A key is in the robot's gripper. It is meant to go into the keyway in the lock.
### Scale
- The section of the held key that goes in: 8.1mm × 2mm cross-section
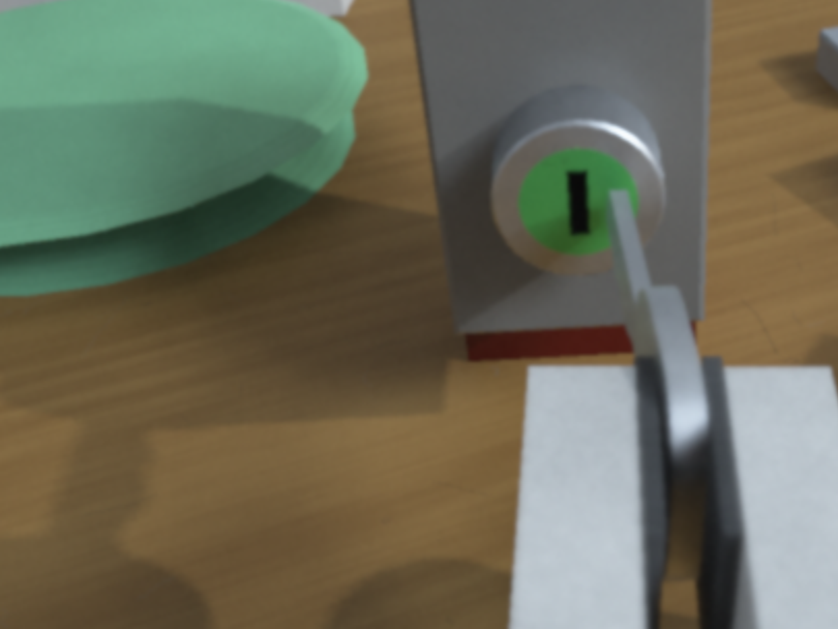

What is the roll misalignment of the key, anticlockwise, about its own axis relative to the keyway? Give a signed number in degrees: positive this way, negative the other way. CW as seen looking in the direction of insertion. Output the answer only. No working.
-2
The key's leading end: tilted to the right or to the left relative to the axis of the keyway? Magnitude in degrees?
4° left
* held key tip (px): [614, 208]
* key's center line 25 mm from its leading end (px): [643, 332]
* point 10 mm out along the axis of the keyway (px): [580, 248]
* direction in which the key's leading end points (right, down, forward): [-0.10, -0.65, 0.76]
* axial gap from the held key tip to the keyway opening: 1.2 mm
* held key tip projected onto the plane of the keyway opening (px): [614, 203]
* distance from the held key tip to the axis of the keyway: 4.2 mm
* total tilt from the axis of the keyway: 4°
